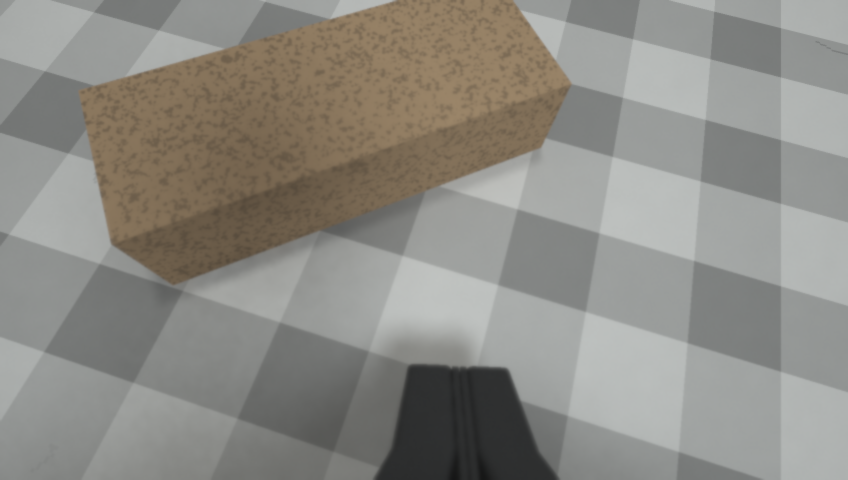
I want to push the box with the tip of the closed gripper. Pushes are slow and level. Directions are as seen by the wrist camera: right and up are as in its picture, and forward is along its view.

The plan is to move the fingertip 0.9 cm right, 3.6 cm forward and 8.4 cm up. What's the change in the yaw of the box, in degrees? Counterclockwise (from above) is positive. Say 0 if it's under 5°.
34

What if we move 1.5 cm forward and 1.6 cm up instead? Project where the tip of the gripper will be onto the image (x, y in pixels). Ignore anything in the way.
(451, 297)
